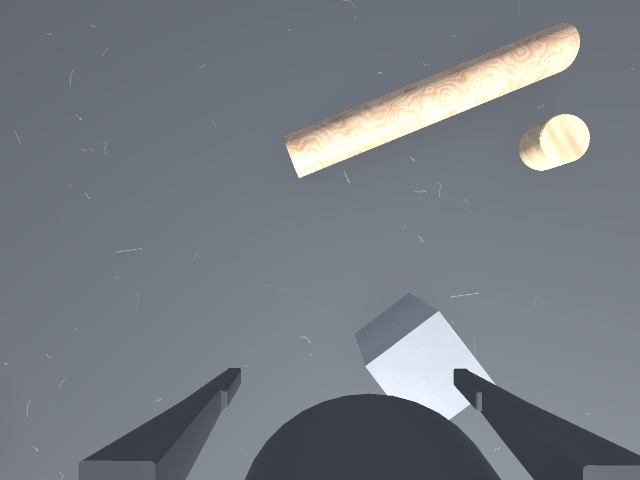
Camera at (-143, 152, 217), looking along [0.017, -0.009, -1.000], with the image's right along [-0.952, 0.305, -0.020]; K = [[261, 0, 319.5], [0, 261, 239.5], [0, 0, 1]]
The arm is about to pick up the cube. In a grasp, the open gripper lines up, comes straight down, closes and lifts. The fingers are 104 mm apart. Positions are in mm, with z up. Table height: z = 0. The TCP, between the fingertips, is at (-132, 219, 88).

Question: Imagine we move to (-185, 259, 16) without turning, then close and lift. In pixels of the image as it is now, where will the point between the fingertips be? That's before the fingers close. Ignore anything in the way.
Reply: (420, 357)

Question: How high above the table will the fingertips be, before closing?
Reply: 16 mm

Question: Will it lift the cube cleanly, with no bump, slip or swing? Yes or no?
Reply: Yes
